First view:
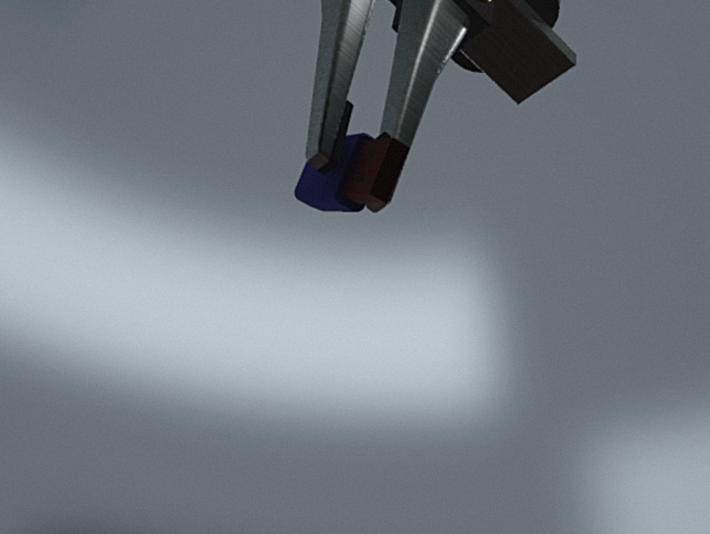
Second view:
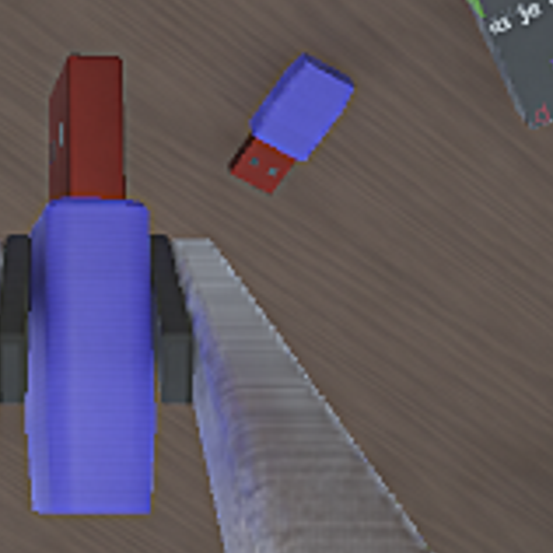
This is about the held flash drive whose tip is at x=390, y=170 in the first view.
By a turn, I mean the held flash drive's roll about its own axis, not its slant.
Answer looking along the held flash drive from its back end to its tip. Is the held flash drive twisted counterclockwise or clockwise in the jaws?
Clockwise

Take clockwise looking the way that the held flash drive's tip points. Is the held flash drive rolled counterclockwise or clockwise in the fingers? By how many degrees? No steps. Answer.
Clockwise, 8°

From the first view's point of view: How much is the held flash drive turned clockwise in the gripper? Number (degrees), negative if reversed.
-8
